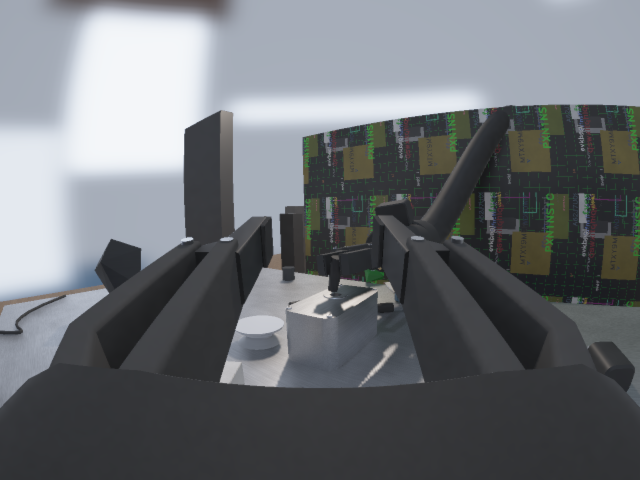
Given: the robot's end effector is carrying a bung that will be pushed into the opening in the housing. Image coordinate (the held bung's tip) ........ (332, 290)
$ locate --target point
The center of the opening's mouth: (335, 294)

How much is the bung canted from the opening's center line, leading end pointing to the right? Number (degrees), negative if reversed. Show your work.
Leading end at (332, 290)
30 mm back along its center line: (337, 261)
If it were straight, that would be at (332, 259)
The difference has a component of 5.2 px to the right
At about 1.05 px/mm, that's 5.2 / 1.05 = 5.0 mm
Its back end leans asin(5.0 / 30) = 10° that way, so its leading end points to the left
Answer: -10
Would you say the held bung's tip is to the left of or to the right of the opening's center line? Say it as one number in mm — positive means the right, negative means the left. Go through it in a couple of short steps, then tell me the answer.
Leading end at (332, 290), opening at (335, 294)
Gap along the axis ≈ 6.0 mm
Pushed straight in, it lands at (332, 296)
Its miss has a component of 2.8 px to the left
Scale that way ≈ 1.01 px/mm
Offset = 2.8 / 1.01 = 2.8 mm
Answer: -2.8
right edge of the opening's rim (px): (341, 294)
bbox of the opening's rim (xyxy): [329, 293, 341, 296]
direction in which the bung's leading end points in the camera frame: [-0.13, 0.96, 0.26]
